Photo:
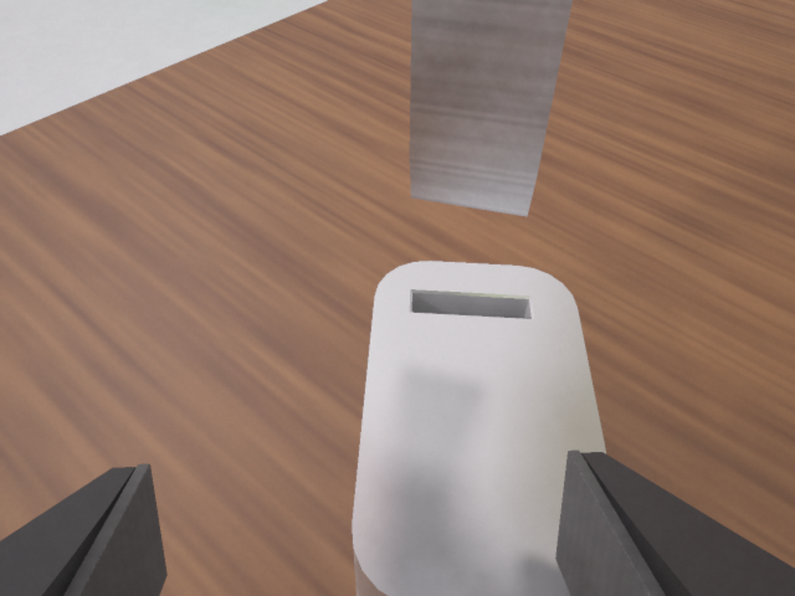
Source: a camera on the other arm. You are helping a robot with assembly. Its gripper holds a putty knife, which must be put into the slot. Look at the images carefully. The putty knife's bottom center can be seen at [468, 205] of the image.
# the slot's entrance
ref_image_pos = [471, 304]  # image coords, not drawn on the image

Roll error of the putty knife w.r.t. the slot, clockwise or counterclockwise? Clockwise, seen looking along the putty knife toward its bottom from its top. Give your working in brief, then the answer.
Across its bottom, its midline runs from [411, 196] to [527, 214]
Matched to the slot, that would run from [410, 203] to [527, 207]
So it's rolled about 12° clockwise
So: clockwise
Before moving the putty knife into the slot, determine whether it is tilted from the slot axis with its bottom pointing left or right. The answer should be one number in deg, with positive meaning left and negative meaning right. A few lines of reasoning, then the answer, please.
Bottom at [468, 205]
30 mm back along its center line: [488, 17]
If it were straight, that would be at [495, 17]
The difference has a component of 7.1 px left
At about 8.0 px/mm, that's 7.1 / 8.0 = 0.9 mm
Its top leans asin(0.9 / 30) = 2° that way, so its bottom points right
So: -2
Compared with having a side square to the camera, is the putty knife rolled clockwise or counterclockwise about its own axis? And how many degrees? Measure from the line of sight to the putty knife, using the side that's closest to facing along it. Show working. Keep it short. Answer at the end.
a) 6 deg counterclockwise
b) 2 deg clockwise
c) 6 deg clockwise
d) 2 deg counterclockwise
Across its bottom, its midline runs from [411, 196] to [527, 214]
Square to the camera, that would run from [410, 200] to [527, 210]
So it's rolled about 6° clockwise
So: c
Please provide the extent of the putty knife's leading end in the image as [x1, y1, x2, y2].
[411, 194, 527, 216]
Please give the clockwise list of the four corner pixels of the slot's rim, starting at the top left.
[412, 291], [529, 297], [532, 317], [411, 310]
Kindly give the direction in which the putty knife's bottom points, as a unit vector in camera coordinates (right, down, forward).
[0.00, 0.68, 0.74]
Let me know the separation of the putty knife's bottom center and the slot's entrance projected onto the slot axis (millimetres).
23.8
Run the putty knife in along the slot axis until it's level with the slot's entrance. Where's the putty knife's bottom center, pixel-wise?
[454, 303]
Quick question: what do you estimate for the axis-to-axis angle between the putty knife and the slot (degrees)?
2
